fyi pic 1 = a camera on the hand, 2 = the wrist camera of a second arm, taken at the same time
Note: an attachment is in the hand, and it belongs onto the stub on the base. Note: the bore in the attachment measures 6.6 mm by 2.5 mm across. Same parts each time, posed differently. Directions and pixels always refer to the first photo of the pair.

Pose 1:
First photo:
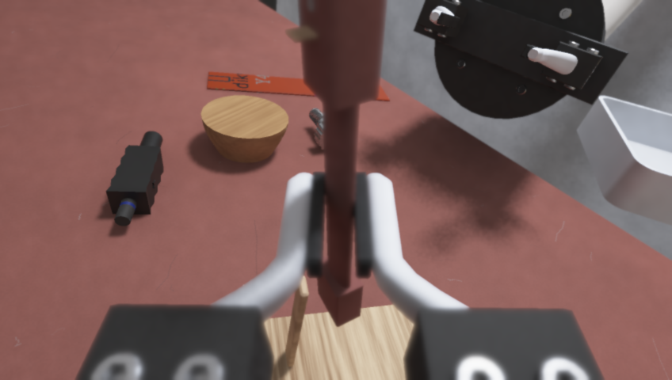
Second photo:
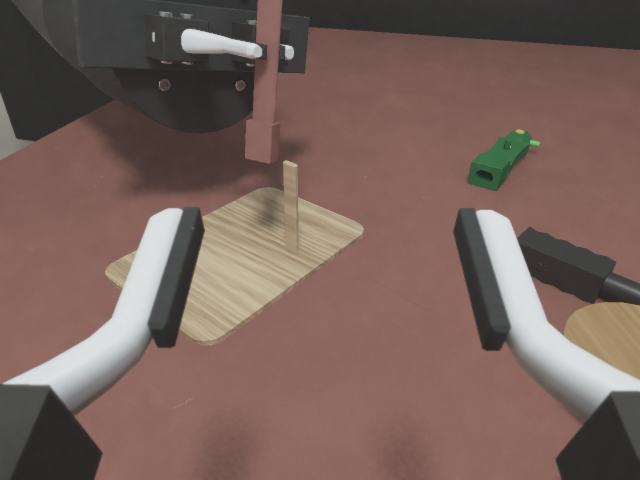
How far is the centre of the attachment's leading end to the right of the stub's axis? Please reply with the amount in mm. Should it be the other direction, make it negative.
+10
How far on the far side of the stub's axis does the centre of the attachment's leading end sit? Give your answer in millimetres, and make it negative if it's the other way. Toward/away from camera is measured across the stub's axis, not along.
-4
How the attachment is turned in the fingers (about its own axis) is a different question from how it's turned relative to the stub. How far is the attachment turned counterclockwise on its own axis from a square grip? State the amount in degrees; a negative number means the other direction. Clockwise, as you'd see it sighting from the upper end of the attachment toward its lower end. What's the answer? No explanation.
+28
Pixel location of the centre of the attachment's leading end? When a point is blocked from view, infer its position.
(338,304)
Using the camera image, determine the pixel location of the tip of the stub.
(303,284)
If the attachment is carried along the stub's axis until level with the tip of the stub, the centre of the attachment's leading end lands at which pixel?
(337,307)
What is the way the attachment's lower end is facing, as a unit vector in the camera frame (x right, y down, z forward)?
[0.01, 0.71, 0.71]
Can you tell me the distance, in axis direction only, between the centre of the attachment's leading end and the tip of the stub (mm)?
1

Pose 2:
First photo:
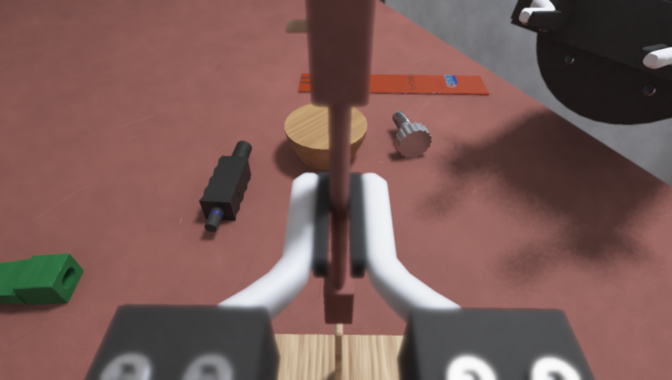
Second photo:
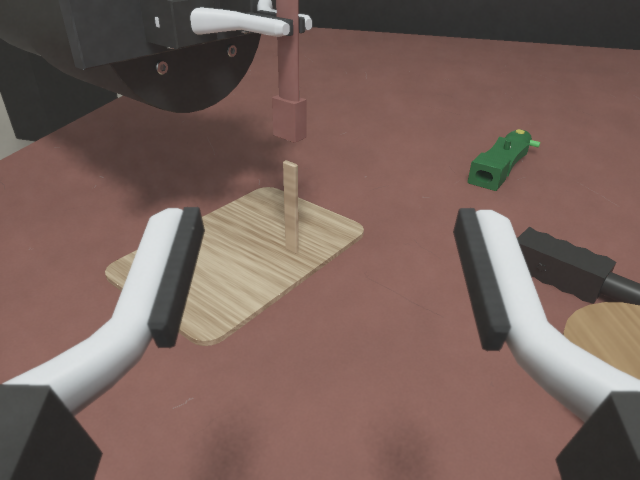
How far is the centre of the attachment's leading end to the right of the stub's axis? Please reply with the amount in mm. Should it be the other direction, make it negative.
0
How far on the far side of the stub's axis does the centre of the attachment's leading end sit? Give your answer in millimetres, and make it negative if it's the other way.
0
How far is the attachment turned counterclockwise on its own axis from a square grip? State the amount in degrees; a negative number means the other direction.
0
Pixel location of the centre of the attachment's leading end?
(338,304)
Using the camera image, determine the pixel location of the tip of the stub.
(338,323)
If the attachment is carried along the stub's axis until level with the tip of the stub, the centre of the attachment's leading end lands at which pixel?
(338,323)
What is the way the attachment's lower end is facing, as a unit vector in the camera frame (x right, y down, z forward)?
[0.01, 0.71, 0.71]
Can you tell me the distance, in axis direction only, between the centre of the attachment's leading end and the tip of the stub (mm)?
10
